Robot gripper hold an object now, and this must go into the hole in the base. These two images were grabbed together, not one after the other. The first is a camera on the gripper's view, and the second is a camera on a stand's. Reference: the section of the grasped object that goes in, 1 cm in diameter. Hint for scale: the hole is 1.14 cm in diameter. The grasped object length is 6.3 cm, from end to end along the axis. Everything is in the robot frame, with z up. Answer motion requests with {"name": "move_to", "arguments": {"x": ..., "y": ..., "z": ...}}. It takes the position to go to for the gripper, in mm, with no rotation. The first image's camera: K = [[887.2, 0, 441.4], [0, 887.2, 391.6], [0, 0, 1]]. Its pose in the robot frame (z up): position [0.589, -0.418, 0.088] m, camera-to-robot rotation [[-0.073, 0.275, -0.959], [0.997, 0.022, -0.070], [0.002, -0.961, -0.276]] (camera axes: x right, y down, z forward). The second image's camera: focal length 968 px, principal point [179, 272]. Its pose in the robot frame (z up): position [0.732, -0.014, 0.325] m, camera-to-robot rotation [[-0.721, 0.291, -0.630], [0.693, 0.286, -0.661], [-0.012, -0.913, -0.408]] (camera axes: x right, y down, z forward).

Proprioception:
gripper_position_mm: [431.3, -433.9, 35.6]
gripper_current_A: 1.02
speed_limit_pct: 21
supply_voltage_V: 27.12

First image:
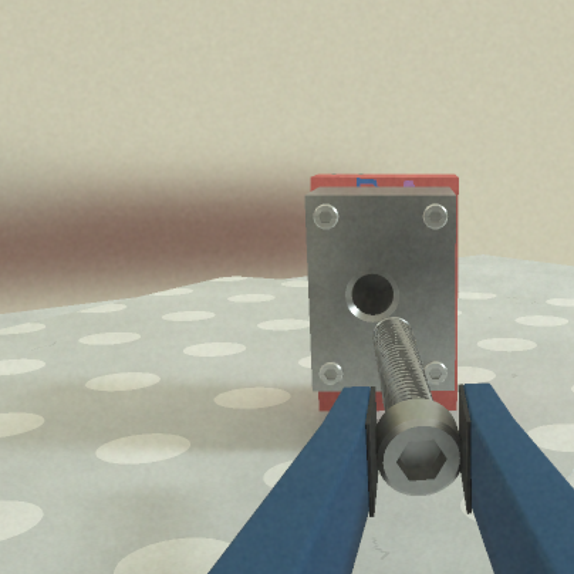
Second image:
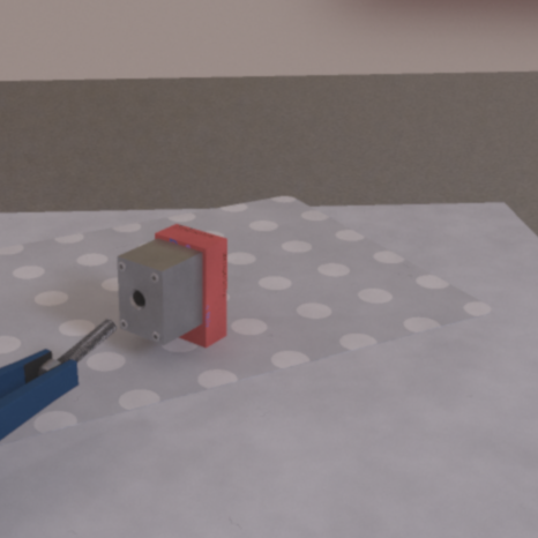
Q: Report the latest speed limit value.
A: 21%

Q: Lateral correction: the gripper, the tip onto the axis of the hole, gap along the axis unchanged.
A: {"name": "move_to", "arguments": {"x": 431.9, "y": -439.9, "z": 39.7}}

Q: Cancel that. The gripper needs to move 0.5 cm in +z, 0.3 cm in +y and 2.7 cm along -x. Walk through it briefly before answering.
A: Now at [431.3, -433.9, 35.6]
Move by [-27.0, 3.0, 5.0]
x: 431.3 - 27.0 = 404.3
y: -433.9 + 3.0 = -430.9
z: 35.6 + 5.0 = 40.6
=> {"name": "move_to", "arguments": {"x": 404.3, "y": -430.9, "z": 40.6}}
